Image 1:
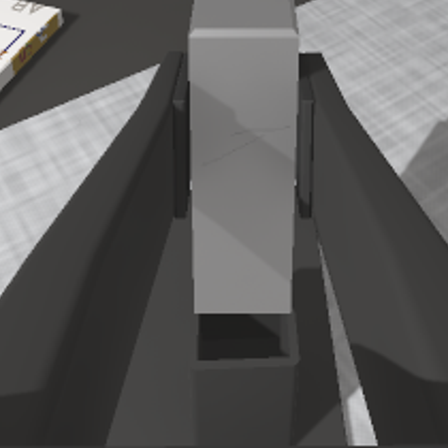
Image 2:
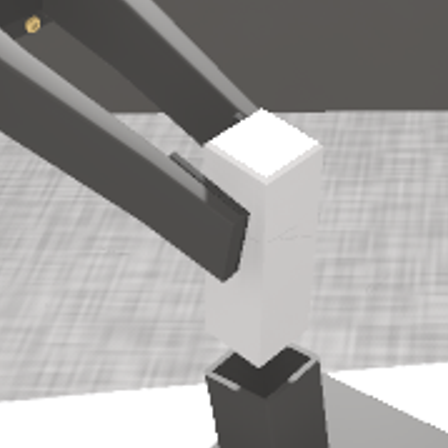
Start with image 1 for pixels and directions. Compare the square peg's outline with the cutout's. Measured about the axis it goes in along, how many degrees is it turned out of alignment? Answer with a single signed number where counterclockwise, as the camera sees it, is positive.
-2 degrees
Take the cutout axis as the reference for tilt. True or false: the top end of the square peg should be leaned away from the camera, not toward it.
False
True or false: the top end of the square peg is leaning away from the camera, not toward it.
True
